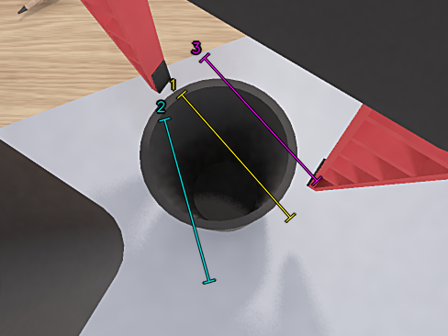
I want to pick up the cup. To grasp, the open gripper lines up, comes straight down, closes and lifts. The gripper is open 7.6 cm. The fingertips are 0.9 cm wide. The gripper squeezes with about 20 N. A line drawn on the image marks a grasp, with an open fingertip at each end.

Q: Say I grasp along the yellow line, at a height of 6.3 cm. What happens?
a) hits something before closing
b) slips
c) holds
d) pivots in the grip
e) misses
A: c
